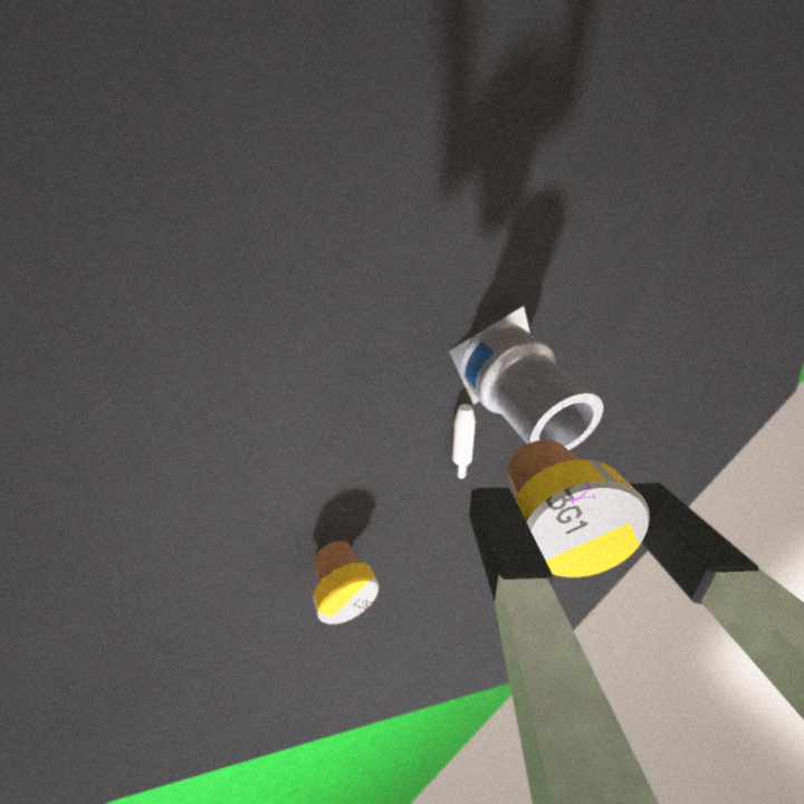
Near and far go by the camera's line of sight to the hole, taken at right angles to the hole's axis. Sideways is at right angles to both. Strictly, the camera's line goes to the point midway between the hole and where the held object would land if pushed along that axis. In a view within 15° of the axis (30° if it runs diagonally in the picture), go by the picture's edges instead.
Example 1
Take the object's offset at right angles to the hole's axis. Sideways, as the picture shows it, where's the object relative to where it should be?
Too far left
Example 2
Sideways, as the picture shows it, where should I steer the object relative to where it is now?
Further right
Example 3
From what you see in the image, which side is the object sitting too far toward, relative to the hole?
The left
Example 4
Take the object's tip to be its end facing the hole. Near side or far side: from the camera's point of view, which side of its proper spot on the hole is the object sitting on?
Near side
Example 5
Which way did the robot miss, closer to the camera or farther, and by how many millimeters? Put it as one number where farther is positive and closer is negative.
-14.0 mm
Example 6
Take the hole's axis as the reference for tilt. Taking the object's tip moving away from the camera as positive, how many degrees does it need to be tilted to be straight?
-19°
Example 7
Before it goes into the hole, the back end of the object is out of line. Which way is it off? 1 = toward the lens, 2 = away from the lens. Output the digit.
1
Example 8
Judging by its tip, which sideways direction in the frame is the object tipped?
Right
